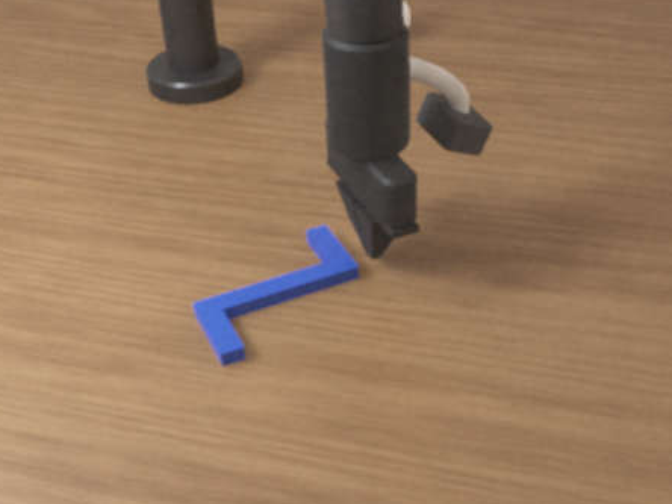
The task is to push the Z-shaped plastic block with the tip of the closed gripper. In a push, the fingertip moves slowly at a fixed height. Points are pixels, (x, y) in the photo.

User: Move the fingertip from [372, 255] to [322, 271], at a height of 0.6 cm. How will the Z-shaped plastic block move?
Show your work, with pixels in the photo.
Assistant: In the photo, it goes mostly left.
The center of mass is at [278, 290].
The push's line passes through the center of mass.
Pushing left, through the center of mass, slides it with almost no turn.
Answer: It slides along with almost no turn.
